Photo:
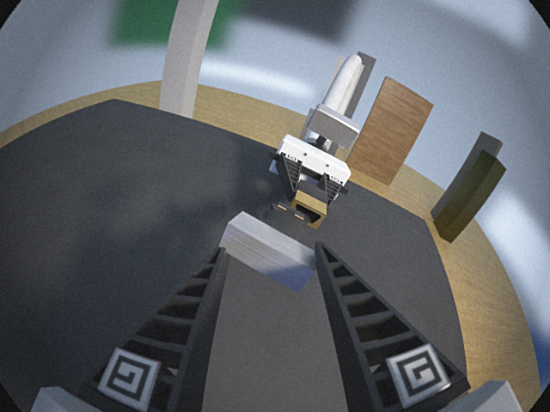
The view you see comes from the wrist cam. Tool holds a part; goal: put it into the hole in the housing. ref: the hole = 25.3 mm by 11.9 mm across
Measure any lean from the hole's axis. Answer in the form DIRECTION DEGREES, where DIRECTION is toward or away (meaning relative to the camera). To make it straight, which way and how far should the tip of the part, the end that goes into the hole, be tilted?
toward 12

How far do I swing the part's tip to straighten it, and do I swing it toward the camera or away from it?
12°, toward the camera

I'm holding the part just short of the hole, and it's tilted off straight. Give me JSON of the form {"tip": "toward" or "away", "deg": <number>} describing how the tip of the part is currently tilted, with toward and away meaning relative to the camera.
{"tip": "away", "deg": 12}

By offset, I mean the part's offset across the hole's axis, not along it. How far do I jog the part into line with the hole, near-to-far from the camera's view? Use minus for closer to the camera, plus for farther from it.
+3.9 mm

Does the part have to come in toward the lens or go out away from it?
out

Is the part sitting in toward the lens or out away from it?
in

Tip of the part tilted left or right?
Right

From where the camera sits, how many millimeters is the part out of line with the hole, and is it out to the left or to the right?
14.1 mm, to the left

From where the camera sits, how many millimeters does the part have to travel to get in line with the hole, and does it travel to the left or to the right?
14.1 mm, to the right
